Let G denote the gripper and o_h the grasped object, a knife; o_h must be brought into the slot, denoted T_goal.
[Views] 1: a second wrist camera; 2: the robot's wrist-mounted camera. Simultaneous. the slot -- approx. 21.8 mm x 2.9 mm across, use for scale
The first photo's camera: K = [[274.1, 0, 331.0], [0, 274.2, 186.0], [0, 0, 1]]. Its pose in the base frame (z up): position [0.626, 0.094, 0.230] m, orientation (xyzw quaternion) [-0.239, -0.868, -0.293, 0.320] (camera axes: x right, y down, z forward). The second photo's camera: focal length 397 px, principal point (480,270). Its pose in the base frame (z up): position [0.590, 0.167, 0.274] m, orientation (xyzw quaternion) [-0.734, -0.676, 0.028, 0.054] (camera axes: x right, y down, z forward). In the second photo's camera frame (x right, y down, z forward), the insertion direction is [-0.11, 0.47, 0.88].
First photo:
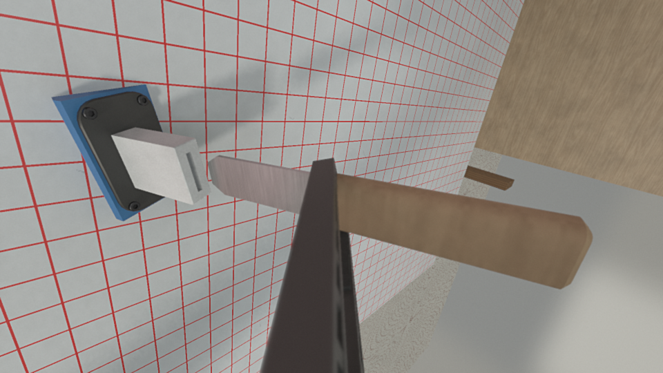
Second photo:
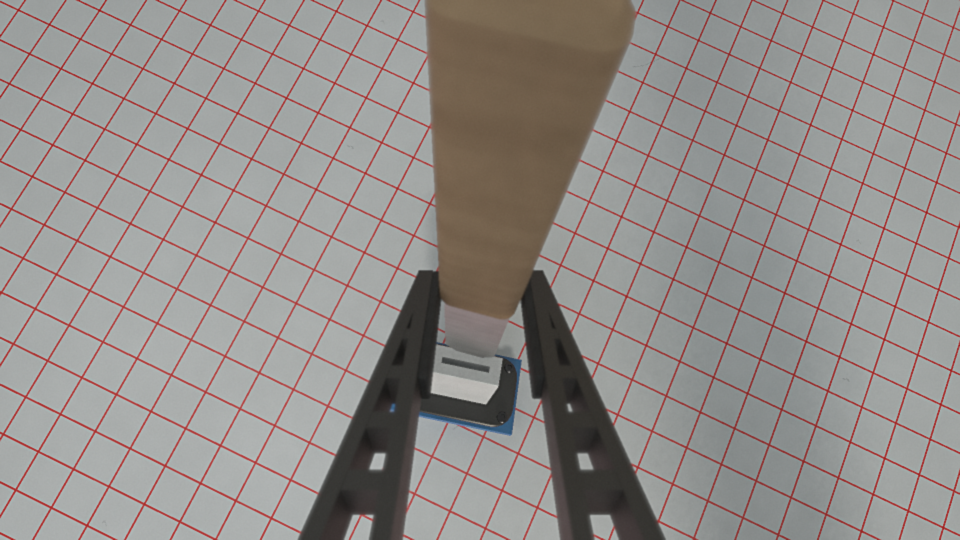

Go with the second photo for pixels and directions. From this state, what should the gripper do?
Twist the knife 4.0° anticlockwise, as seen from its tail end. Move the knife 3.2 mm nearer to the camera. Then push it straight in.
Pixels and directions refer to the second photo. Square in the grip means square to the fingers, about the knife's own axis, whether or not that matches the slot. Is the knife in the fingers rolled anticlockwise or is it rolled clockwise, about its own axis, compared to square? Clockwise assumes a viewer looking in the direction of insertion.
clockwise
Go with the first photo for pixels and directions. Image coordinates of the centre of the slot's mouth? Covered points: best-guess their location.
(194,172)
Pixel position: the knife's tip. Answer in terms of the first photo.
(210,172)
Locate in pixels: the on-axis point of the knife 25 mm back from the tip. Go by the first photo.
(248,181)
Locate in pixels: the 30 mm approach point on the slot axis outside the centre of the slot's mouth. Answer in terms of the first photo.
(241,183)
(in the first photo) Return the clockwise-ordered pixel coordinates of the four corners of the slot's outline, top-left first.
(185,153), (190,151), (202,189), (198,192)
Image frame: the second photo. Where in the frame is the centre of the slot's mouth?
(465,364)
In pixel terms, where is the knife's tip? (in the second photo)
(469,353)
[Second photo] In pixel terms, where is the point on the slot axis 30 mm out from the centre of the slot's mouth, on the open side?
(471,344)
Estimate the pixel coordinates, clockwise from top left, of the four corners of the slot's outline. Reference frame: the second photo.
(442,356), (490,366), (489,372), (441,362)
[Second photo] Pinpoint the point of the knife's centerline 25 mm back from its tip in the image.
(472,336)
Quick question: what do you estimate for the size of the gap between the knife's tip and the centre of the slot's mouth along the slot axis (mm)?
7.5
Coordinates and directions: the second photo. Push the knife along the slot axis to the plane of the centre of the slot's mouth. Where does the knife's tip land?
(467,358)
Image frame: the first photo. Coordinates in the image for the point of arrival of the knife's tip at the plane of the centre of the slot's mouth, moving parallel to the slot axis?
(199,170)
